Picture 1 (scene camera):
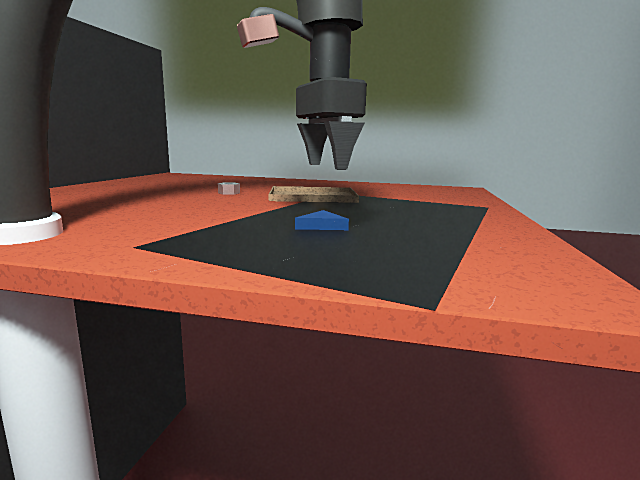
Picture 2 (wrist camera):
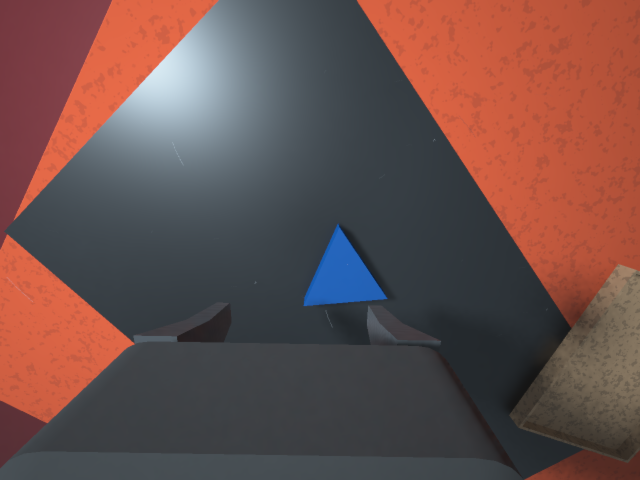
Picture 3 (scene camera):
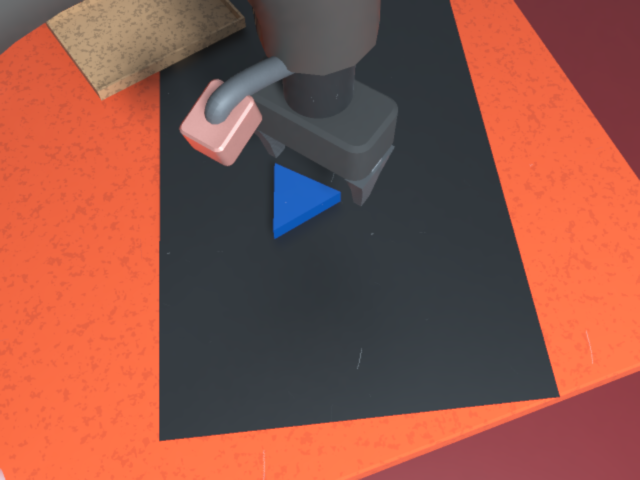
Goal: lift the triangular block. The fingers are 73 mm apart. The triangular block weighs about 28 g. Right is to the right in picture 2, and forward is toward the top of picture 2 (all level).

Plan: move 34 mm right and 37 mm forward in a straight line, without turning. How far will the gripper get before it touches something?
All the way
